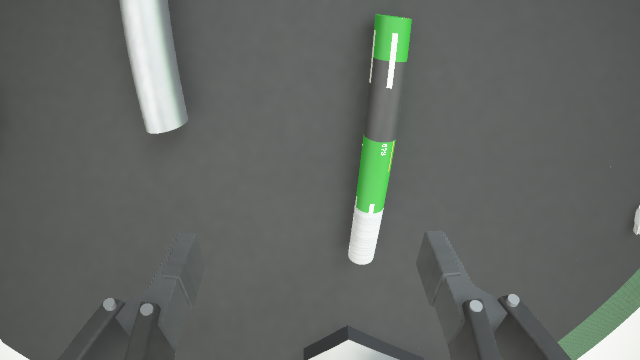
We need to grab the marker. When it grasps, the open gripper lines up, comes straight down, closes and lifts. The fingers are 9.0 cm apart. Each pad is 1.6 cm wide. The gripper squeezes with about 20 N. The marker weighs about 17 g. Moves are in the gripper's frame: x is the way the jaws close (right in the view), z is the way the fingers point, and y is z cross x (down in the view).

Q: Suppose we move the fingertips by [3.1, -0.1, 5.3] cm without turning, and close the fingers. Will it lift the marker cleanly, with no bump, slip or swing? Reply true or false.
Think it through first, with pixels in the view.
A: Open fingertips: [283, 178] and [445, 178]
Their height above the table: 0.6 cm
Way in: clear.
The fingers overlap it by 1.0 cm from their tips.
Width at the pads: 1.6 cm
Once gripped, the pads press on it head-on.
Weight: about 17 g
Center of mass: [376, 157], 1.4 cm horizontally from the middle of where it's gripped
The pads can hold that.
Answer: true

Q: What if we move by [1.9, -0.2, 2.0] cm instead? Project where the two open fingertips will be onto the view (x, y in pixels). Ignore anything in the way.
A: [251, 217] and [446, 213]

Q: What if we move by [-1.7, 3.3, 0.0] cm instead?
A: [184, 296] and [369, 299]

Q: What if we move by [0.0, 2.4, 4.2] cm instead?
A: [229, 229] and [391, 228]

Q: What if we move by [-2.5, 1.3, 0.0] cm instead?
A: [157, 267] and [357, 271]

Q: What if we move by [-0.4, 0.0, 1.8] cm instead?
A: [202, 222] and [400, 221]

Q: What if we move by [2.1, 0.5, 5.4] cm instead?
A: [265, 187] and [425, 186]

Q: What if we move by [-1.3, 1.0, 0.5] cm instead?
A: [183, 257] and [385, 258]
